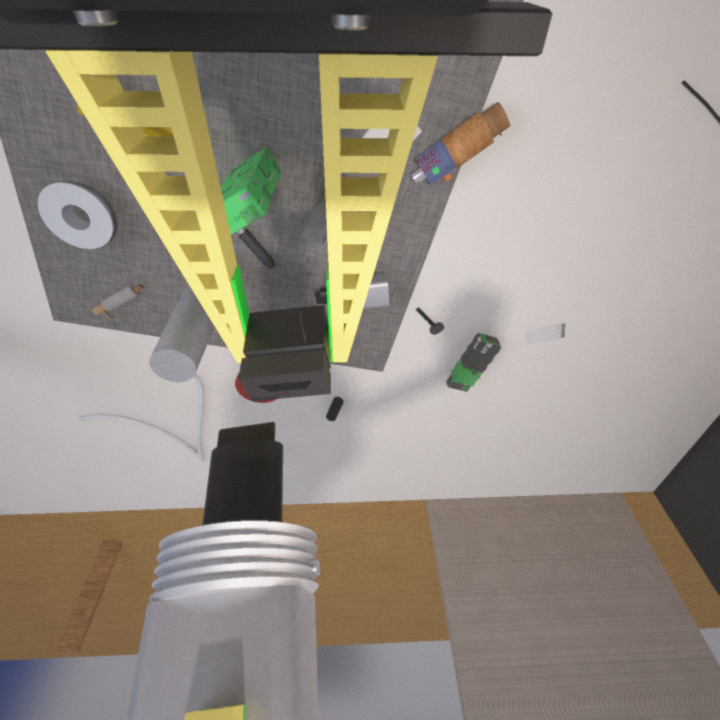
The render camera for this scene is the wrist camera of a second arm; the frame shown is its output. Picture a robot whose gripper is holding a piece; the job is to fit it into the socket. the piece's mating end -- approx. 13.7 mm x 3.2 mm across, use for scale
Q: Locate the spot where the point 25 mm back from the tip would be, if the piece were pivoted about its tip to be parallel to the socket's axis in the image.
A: (234, 539)
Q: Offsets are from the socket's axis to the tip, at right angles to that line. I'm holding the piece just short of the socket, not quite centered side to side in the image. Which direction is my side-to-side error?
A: Leftward.
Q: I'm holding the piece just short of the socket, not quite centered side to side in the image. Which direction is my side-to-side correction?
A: Rightward.
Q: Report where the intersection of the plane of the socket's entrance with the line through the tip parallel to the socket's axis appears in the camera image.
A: (254, 388)
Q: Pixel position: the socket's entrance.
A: (286, 386)
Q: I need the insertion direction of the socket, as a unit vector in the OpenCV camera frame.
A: [-0.04, -0.80, 0.60]
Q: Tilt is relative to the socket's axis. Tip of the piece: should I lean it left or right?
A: Right.
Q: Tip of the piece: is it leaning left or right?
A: Left.
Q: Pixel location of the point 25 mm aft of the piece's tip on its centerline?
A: (241, 538)
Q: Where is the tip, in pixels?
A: (249, 428)
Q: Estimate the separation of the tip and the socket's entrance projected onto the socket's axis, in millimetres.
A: 11.3
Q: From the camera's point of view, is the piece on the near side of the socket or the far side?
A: The far side.
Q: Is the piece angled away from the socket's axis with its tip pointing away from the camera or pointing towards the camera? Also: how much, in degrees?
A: 1° away
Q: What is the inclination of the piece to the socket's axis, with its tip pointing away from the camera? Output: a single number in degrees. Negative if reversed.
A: 1
